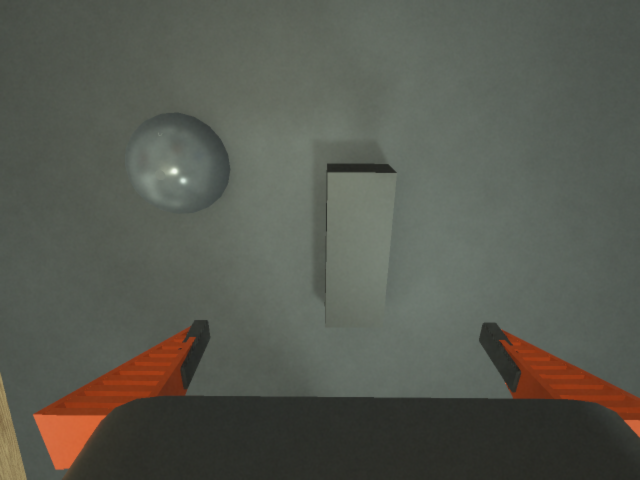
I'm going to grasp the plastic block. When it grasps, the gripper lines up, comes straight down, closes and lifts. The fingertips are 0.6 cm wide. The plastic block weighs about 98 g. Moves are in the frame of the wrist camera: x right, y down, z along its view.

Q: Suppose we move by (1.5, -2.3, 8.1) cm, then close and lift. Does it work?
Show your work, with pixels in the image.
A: Open fingertips: (278, 256) and (443, 258)
Their height above the table: 3.2 cm
Way in: clear.
Between the pads: nothing. They close 0.4 cm short of it.
Answer: No

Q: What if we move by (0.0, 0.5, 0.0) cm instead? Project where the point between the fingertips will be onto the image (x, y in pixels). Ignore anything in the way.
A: (345, 343)

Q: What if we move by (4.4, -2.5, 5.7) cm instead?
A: (419, 254)

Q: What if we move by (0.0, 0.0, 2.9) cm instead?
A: (340, 313)

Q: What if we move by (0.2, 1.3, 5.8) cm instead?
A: (341, 326)

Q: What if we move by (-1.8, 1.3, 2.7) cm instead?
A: (299, 343)

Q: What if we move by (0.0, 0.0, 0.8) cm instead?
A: (343, 324)

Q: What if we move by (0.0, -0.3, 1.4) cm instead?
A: (342, 313)

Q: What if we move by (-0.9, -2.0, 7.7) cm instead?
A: (320, 262)
